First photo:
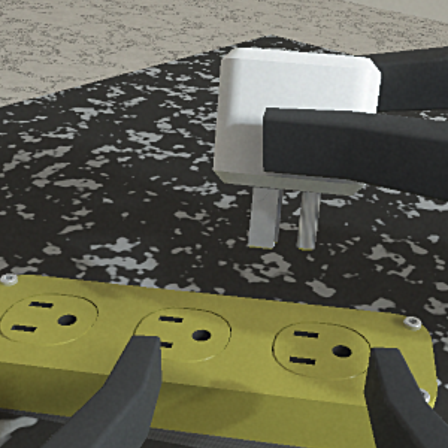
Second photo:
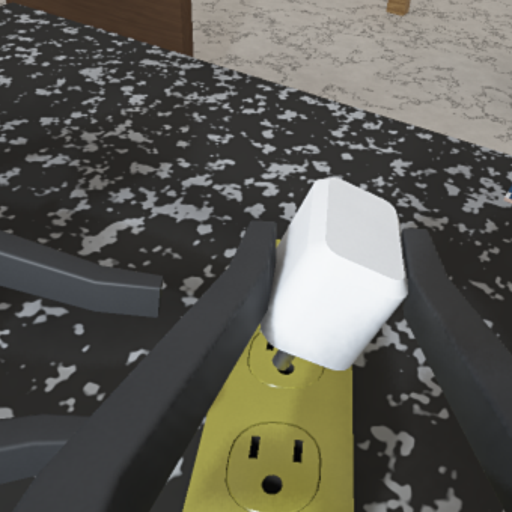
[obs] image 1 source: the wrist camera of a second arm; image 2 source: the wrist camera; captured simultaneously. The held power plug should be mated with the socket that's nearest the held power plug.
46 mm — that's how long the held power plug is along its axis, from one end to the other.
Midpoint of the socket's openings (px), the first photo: (321, 349)
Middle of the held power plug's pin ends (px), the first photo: (282, 246)
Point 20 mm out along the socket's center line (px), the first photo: (328, 291)
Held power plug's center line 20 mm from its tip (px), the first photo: (291, 168)
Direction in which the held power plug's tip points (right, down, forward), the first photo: [-0.09, 0.96, 0.27]
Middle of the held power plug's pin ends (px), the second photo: (281, 347)
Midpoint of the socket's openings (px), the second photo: (274, 465)
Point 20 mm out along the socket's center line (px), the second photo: (278, 419)
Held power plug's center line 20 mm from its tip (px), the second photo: (314, 298)
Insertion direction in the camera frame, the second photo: [-0.11, 0.84, 0.53]
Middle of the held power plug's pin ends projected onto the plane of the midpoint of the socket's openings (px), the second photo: (274, 425)
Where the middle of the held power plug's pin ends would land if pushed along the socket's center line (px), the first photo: (276, 346)
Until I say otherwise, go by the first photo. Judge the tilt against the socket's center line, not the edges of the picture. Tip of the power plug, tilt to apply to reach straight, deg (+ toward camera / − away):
-21°
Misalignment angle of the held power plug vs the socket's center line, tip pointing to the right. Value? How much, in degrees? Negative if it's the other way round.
-1
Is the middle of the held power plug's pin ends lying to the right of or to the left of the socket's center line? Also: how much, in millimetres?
13 mm left
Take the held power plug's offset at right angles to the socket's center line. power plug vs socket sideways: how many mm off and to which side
13 mm, left
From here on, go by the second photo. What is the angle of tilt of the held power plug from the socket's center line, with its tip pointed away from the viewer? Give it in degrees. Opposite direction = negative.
1
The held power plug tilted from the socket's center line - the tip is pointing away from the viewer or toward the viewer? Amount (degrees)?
1° away
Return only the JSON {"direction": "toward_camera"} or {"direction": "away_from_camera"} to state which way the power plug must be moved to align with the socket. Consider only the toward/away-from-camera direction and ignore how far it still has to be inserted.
{"direction": "toward_camera"}
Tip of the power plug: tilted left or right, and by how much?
Left by 21°
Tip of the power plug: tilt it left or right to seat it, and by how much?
Right by 21°
